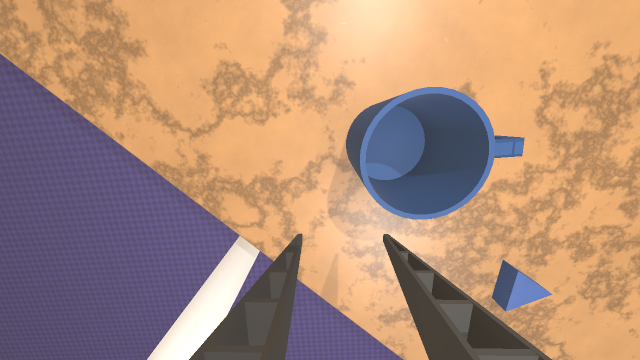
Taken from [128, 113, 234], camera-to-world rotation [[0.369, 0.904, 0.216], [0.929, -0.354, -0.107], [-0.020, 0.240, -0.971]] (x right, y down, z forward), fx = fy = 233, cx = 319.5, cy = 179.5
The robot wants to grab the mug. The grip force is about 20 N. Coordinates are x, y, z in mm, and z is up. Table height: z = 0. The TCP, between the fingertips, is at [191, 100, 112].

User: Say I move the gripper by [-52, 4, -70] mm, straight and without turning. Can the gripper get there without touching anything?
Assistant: No
